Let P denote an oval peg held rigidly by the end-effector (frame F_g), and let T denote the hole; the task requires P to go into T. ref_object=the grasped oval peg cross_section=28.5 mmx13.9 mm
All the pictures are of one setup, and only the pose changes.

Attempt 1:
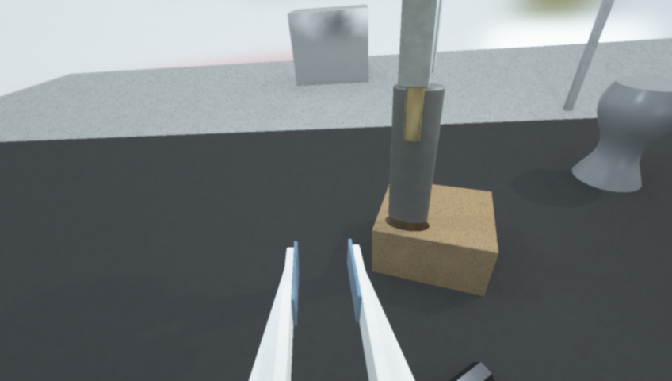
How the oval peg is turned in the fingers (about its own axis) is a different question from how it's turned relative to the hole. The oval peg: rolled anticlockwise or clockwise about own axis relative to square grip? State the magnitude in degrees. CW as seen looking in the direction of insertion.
0 degrees
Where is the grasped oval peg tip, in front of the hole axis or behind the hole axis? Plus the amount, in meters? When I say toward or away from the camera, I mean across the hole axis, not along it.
0.000 m
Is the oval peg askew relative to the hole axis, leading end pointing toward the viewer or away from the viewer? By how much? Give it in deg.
0 degrees
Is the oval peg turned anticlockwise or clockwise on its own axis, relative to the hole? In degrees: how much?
0 degrees
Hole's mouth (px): (406, 222)
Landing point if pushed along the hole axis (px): (406, 222)

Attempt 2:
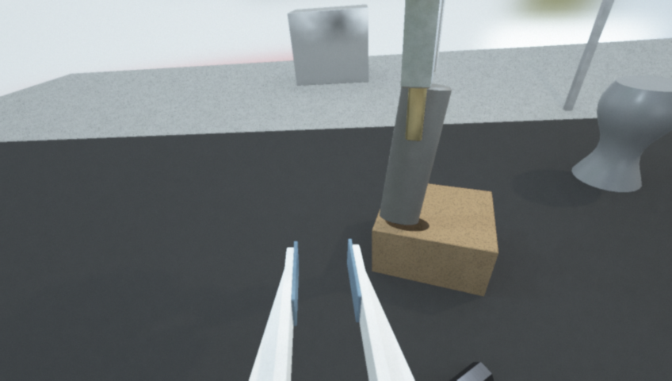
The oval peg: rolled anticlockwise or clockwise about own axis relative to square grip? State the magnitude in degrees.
Anticlockwise, 7 degrees
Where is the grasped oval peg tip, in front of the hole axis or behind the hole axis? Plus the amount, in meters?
In front, 0.003 m
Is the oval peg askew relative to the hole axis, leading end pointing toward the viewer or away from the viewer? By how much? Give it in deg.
Toward, 6 degrees
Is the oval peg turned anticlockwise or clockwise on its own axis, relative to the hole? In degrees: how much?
Anticlockwise, 7 degrees
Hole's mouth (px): (406, 222)
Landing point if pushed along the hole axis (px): (398, 224)

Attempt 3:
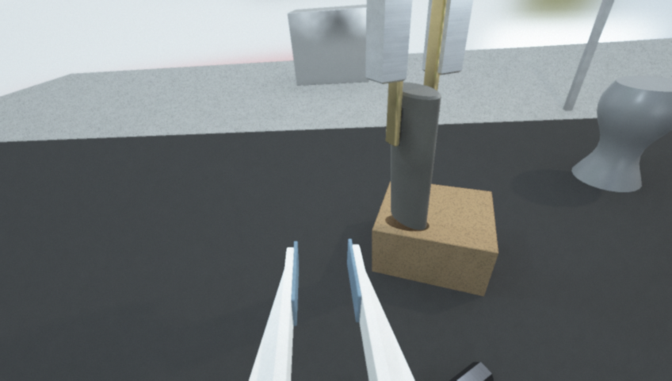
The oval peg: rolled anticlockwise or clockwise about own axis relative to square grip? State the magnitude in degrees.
Anticlockwise, 18 degrees
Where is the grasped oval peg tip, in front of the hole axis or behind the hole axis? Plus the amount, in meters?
In front, 0.008 m
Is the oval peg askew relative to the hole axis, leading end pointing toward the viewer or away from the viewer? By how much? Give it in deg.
Away, 8 degrees
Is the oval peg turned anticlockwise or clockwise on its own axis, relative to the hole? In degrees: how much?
Clockwise, 27 degrees
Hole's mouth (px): (406, 222)
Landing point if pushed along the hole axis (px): (407, 230)

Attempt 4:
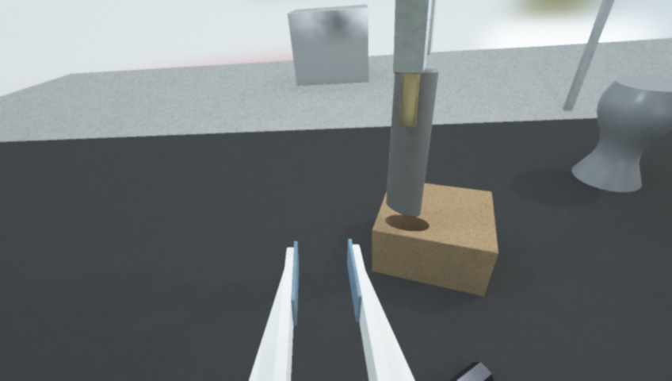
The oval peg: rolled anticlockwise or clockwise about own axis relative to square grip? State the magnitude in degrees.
Clockwise, 27 degrees
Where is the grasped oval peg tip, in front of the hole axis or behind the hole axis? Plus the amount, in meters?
0.000 m
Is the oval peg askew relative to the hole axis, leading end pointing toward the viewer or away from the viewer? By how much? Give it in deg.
Toward, 8 degrees
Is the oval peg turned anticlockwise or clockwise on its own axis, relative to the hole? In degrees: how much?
Clockwise, 27 degrees
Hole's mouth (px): (406, 222)
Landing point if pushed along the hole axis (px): (401, 222)

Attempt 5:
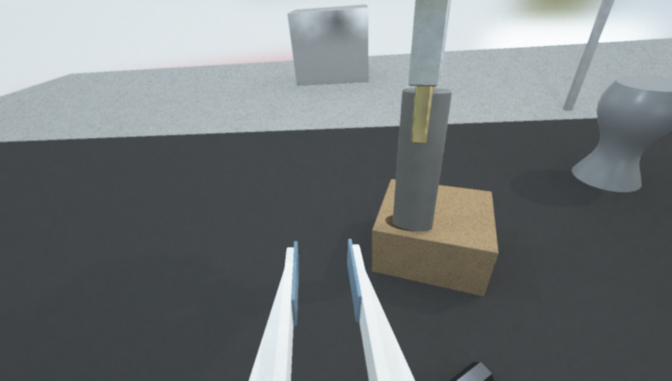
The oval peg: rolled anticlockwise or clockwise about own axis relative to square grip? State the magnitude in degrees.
0 degrees
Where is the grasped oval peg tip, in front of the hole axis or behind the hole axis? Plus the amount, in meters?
In front, 0.004 m
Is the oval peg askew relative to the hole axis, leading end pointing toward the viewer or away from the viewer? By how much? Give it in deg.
Toward, 8 degrees
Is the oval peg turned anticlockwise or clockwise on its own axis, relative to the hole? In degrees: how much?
0 degrees
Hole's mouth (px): (406, 222)
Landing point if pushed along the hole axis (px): (411, 227)
